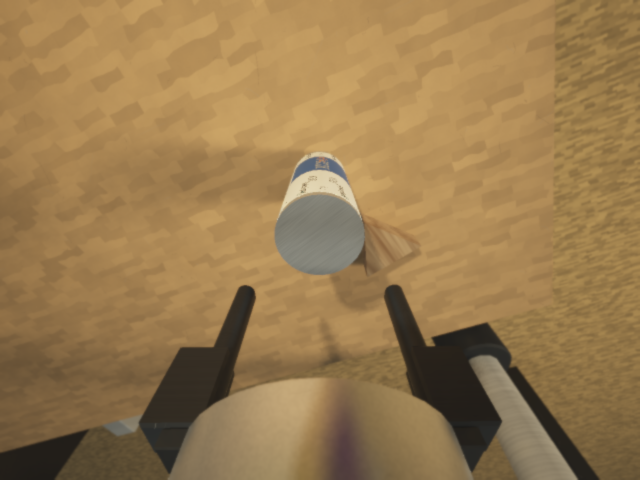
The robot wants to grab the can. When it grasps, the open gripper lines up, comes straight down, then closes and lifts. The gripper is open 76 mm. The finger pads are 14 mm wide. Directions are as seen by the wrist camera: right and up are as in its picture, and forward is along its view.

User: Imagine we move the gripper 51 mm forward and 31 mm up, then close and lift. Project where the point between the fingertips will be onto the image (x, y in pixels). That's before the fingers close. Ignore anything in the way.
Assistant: [319, 240]

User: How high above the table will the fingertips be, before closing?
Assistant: 88 mm

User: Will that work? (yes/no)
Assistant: no
